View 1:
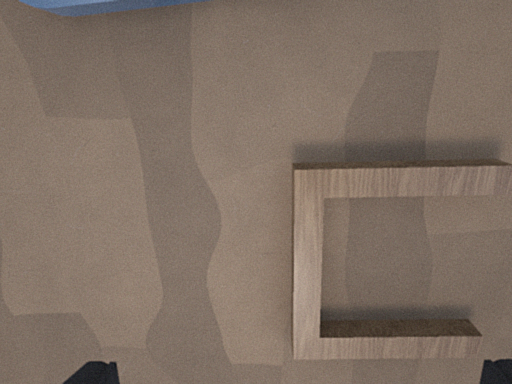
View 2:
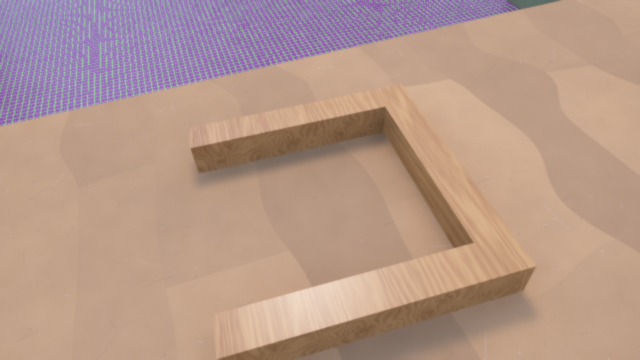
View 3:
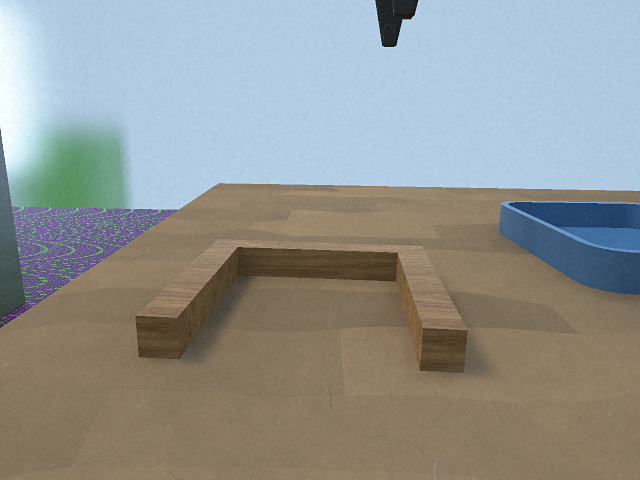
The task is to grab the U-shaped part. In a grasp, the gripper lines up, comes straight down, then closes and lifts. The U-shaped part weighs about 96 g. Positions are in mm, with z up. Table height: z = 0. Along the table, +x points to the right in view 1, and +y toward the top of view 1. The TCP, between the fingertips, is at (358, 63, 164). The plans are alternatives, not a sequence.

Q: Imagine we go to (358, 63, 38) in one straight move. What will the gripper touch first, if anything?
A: Nothing

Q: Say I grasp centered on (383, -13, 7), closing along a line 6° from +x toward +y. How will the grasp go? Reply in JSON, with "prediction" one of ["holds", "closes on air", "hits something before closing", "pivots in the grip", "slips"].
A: {"prediction": "holds"}

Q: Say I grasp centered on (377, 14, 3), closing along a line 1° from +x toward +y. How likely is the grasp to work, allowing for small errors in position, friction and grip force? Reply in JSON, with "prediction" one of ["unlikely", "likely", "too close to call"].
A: {"prediction": "likely"}

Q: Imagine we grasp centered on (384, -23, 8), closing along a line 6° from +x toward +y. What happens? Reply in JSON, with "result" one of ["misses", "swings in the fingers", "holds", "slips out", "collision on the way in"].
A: {"result": "holds"}

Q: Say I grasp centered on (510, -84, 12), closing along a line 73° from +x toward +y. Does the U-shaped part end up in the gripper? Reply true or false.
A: false

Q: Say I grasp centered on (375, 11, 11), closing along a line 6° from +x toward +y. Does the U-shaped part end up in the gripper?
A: Yes.

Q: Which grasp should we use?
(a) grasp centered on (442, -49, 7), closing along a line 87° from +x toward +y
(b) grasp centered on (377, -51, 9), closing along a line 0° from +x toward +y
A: (a)

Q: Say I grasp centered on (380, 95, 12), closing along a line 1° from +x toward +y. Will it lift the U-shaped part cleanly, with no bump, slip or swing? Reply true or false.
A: false

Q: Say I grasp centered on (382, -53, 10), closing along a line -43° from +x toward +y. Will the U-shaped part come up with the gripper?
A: No.

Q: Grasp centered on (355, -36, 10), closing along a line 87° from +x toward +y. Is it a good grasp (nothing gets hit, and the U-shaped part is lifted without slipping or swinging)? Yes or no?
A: No
